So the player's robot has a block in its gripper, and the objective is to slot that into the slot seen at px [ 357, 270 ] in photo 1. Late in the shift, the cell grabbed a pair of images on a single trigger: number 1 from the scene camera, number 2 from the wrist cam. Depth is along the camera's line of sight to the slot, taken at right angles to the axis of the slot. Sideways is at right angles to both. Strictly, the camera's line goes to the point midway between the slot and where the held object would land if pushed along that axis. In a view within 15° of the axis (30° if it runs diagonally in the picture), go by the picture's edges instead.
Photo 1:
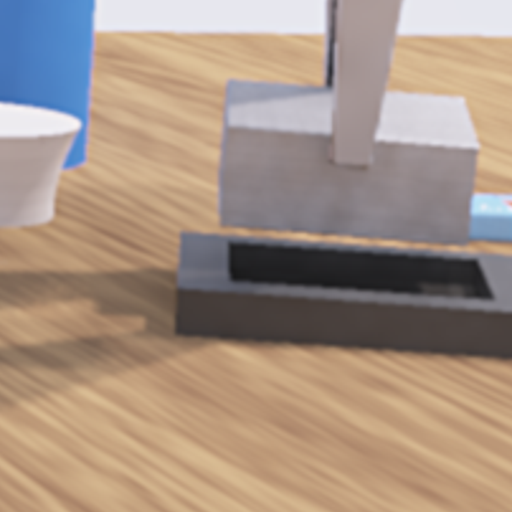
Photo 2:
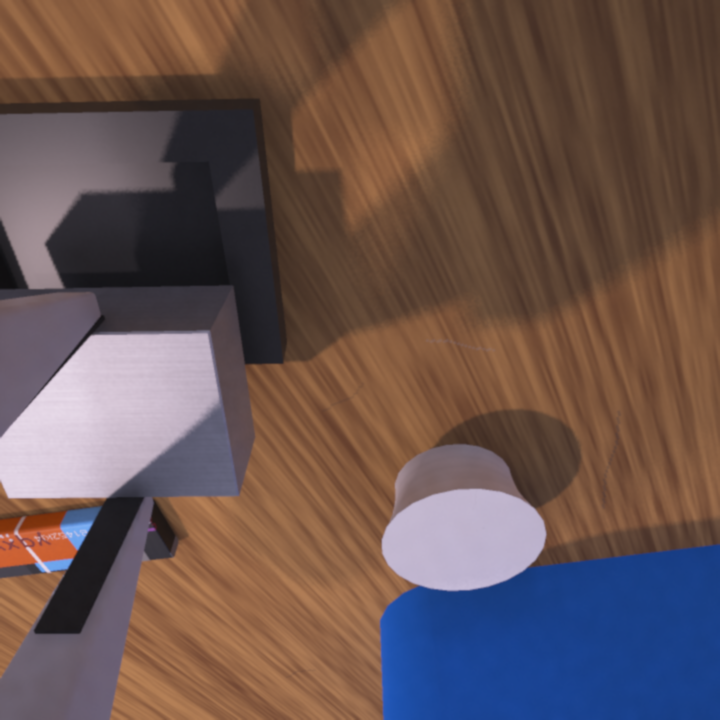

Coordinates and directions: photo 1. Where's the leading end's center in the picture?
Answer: (339, 210)
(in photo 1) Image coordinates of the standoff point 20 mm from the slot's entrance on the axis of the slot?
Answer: (365, 168)
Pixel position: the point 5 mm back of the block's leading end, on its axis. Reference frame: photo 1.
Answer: (341, 186)
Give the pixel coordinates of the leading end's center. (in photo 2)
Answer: (136, 367)
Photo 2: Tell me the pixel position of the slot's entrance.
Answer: (106, 261)
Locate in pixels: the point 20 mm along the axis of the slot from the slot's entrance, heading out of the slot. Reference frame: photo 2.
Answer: (67, 310)
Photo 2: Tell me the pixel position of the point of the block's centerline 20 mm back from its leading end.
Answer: (100, 421)
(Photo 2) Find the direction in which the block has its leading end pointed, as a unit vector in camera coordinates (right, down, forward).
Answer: [0.01, -0.51, 0.86]
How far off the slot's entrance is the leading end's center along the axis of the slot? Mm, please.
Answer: 8 mm
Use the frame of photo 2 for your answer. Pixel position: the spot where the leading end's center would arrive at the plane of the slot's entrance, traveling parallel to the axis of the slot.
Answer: (146, 348)
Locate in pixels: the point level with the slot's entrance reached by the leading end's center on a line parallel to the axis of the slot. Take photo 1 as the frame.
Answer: (336, 246)
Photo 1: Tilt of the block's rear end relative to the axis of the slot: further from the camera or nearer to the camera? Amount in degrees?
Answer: nearer, 6°
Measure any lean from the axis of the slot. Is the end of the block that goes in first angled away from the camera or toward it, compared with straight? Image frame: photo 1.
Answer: away
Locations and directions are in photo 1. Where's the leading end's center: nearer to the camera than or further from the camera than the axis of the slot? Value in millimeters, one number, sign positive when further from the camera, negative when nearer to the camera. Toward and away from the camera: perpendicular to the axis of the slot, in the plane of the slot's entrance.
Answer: 22
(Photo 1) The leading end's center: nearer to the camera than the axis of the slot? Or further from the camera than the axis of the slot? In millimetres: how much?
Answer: further, 22 mm
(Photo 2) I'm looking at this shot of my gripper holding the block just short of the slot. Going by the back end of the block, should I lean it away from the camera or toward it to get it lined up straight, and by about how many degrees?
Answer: Away from the camera, 4°
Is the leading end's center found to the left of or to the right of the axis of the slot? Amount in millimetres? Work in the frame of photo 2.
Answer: right, 17 mm
